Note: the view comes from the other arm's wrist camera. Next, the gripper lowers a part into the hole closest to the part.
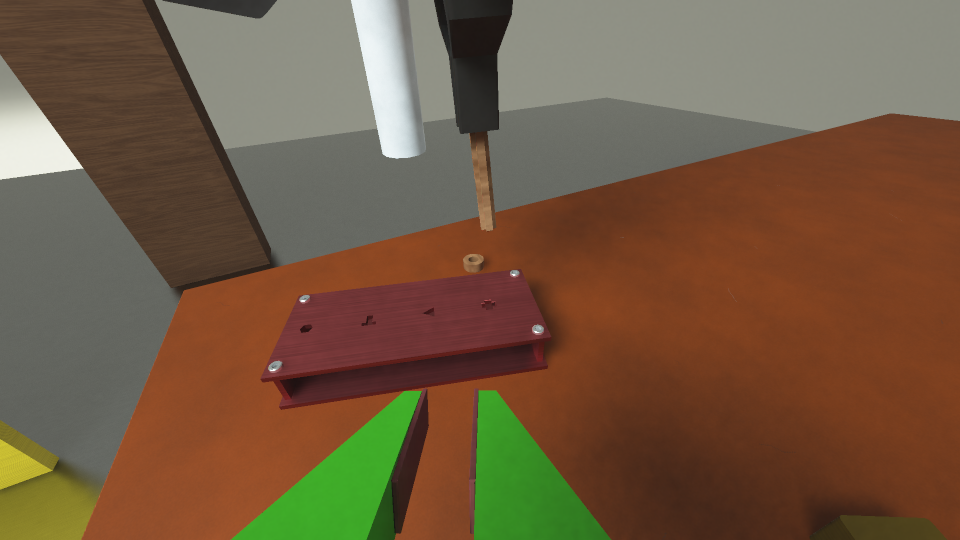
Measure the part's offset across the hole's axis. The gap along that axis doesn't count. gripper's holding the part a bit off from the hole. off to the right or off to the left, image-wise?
to the right
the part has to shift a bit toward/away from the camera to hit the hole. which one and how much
toward, 4.5 mm
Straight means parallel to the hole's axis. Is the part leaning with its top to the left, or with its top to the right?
Top to the left
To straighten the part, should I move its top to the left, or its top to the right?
Top to the right
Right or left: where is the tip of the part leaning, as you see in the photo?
right
